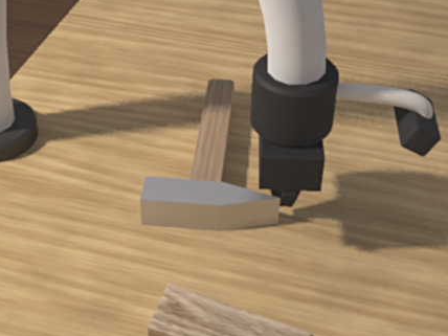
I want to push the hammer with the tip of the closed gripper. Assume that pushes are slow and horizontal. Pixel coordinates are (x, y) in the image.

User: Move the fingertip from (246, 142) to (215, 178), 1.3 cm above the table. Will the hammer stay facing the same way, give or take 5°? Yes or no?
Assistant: No
